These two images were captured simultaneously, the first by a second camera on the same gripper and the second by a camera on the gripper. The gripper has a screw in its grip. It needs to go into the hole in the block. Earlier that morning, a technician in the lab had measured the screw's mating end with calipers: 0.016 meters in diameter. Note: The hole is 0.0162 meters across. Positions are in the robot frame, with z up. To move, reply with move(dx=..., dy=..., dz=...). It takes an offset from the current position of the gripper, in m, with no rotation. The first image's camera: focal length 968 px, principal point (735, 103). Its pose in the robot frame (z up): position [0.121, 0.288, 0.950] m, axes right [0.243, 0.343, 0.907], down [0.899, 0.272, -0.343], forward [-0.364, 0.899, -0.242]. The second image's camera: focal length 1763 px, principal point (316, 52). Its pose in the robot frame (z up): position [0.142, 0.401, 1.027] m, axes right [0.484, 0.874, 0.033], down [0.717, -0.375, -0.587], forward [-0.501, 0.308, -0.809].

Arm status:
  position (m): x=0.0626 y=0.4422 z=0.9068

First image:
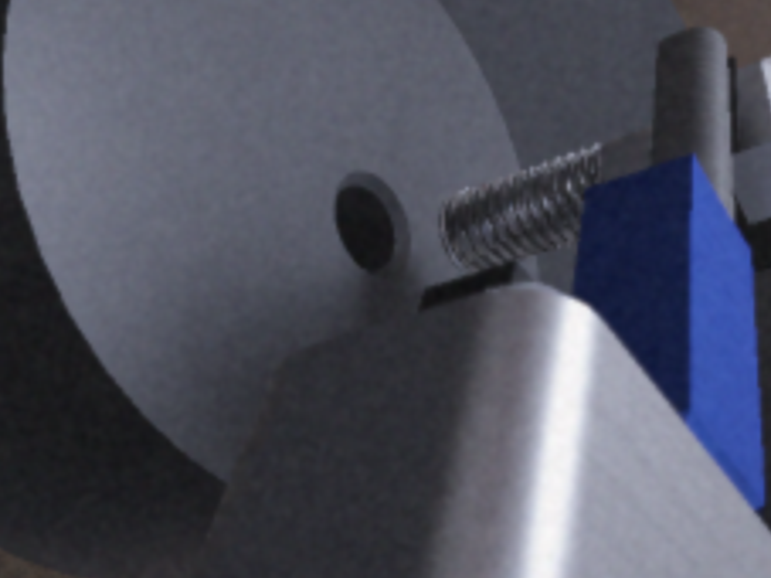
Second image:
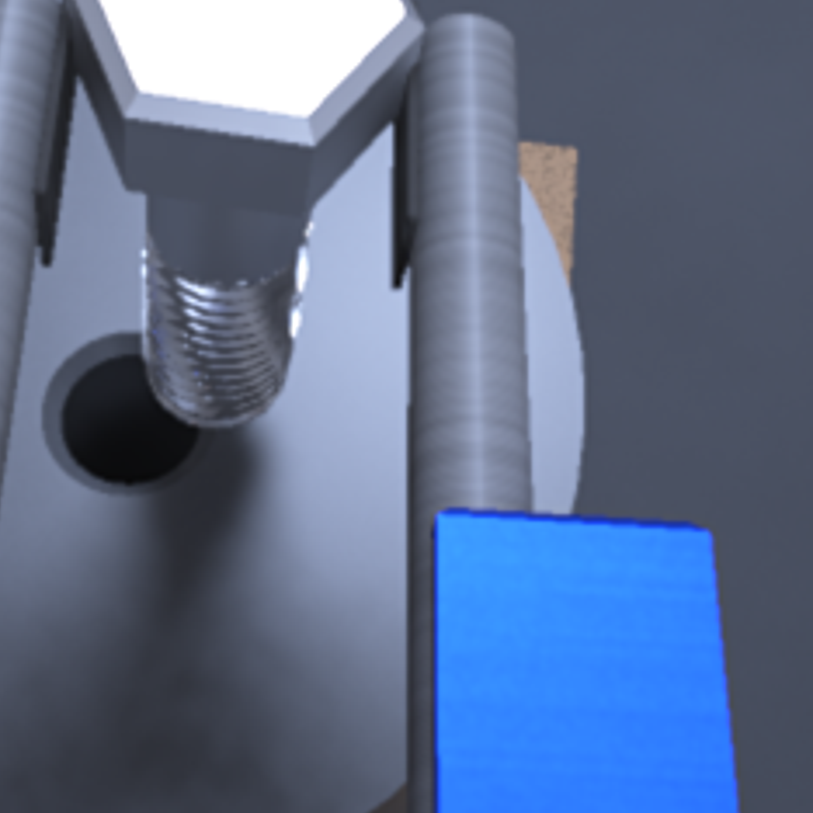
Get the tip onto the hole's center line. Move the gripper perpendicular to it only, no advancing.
move(dx=-0.0046, dy=-0.0089, dz=0.0000)
